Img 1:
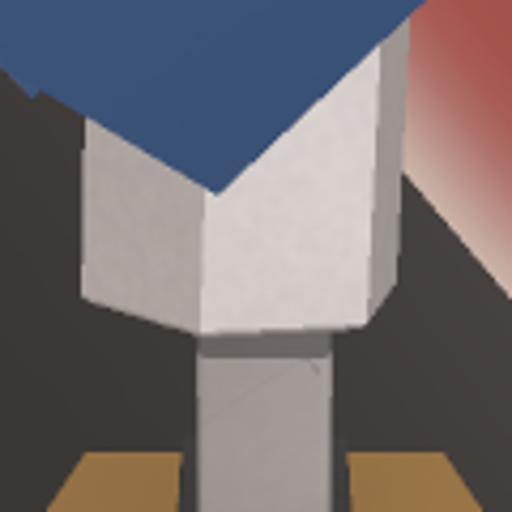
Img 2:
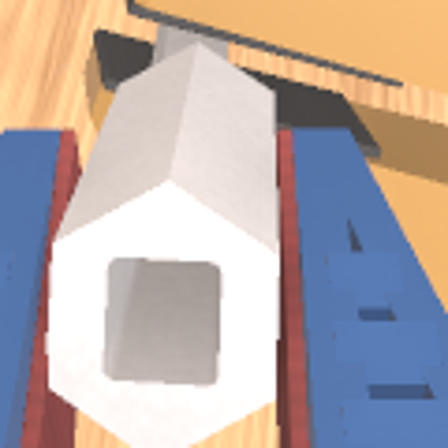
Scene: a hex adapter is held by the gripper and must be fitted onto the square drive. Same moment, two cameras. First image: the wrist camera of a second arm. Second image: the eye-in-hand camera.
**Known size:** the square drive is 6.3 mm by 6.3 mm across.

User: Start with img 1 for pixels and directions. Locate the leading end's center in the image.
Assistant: (242, 294)

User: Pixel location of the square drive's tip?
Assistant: (264, 334)

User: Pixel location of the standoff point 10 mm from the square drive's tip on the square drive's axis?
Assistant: (264, 133)

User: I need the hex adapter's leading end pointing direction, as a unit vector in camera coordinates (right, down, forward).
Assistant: [-0.04, 0.97, 0.23]

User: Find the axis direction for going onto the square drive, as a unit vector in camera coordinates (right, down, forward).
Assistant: [0.00, 0.96, 0.28]

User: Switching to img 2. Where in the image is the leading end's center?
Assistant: (194, 133)

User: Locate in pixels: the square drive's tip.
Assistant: (185, 105)

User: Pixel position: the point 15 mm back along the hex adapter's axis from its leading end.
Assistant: (181, 210)

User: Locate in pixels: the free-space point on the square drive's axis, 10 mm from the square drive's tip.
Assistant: (181, 155)

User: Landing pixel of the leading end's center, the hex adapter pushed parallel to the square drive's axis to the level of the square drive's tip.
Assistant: (195, 121)

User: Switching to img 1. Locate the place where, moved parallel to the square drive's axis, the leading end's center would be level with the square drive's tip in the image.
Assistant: (242, 343)

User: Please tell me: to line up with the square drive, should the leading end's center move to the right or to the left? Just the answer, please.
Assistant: Right

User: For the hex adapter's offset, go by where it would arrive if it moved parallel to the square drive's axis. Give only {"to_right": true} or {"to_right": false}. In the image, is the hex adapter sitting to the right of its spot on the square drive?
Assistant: {"to_right": false}

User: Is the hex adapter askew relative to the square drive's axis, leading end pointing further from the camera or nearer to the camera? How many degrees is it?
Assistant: Nearer, 3°

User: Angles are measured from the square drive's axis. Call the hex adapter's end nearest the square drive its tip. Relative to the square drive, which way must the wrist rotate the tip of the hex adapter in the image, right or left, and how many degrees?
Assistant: Right, 2 degrees

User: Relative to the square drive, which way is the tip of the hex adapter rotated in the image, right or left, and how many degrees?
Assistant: Left, 2 degrees

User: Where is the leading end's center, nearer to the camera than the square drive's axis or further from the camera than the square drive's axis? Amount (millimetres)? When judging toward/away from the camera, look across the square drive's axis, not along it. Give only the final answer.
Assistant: Nearer, 1.3 mm

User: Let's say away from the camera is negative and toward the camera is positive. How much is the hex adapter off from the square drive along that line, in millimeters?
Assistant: +1.3 mm

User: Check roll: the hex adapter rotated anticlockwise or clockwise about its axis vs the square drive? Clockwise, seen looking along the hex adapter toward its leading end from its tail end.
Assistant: Anticlockwise
